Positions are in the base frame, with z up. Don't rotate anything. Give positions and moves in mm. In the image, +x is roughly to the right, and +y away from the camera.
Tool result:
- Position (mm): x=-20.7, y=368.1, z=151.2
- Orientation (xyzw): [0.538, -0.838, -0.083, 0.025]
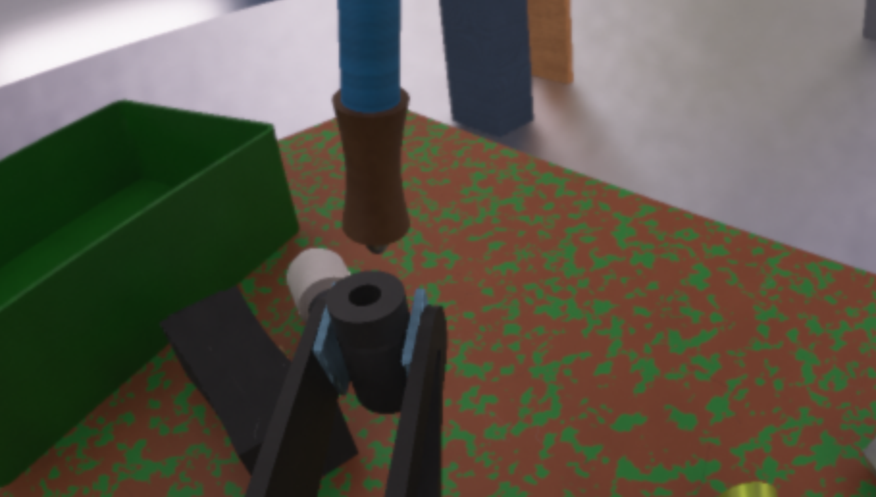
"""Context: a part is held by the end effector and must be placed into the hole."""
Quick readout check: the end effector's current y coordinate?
368.1
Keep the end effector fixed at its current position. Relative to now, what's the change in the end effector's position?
x=0.0, y=0.0, z=0.0
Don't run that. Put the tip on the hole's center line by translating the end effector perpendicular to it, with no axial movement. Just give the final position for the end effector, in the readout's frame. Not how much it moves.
x=-24.6, y=369.9, z=151.2
